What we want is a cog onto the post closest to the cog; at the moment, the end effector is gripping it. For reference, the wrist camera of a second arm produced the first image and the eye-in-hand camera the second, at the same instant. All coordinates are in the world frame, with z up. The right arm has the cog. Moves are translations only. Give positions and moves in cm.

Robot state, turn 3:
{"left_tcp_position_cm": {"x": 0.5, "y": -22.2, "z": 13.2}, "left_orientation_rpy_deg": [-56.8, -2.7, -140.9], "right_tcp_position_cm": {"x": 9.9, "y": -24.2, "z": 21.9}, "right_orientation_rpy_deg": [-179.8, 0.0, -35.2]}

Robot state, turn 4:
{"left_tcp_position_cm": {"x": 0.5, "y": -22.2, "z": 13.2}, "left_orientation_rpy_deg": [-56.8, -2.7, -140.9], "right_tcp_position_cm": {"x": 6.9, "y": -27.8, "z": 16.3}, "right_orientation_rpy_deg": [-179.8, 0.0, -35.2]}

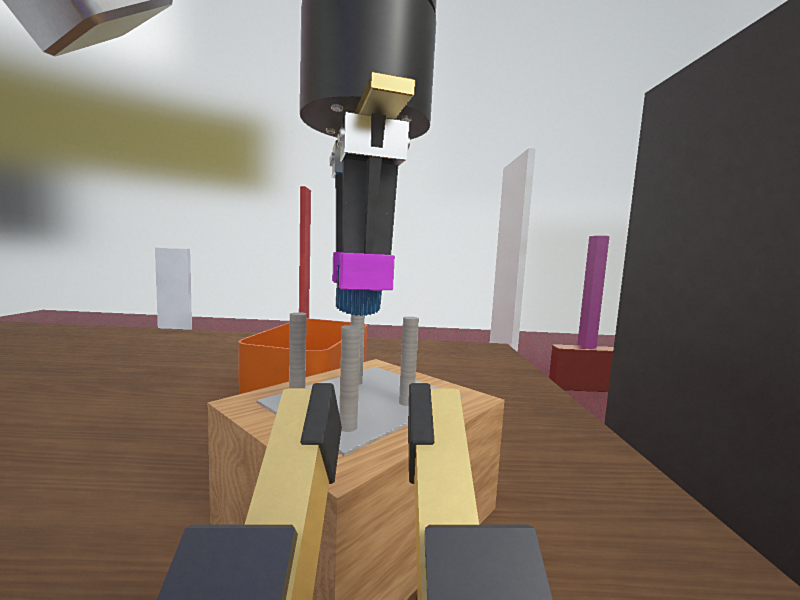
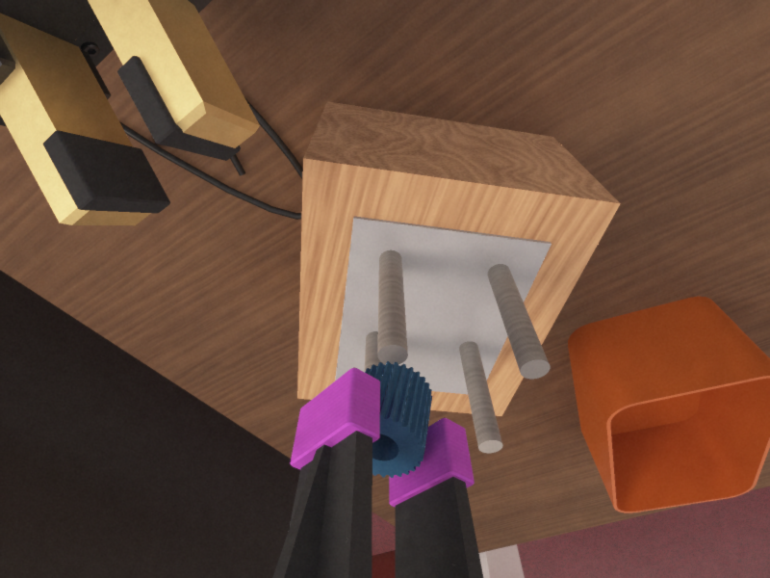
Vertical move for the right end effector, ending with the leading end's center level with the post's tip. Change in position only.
{"x": 0.0, "y": 0.0, "z": -1.1}
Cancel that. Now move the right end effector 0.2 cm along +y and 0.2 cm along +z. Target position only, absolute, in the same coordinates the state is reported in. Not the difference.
{"x": 6.9, "y": -27.6, "z": 16.5}
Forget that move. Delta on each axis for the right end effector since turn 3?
{"x": -3.0, "y": -3.6, "z": -5.6}
